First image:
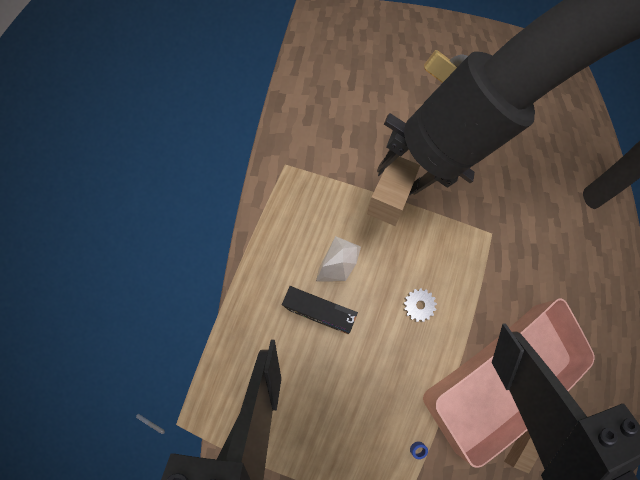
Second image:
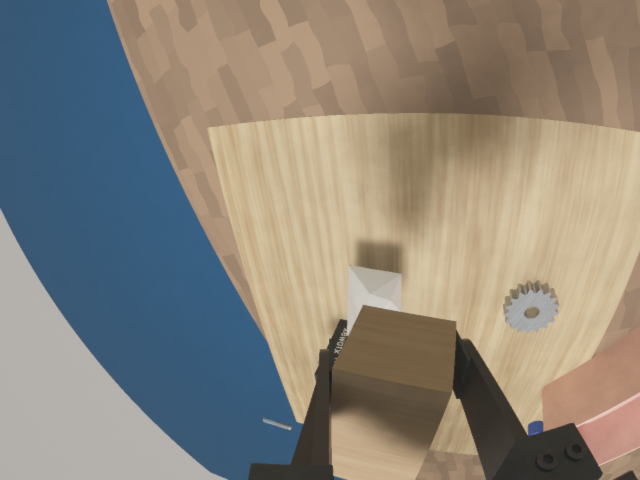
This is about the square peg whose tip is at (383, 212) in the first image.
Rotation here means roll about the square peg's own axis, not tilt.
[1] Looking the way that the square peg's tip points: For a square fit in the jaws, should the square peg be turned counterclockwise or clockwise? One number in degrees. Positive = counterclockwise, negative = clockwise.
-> +20

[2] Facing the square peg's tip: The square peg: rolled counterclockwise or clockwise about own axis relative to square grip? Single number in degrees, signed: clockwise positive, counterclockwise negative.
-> -20

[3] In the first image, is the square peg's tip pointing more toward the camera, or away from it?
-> Toward
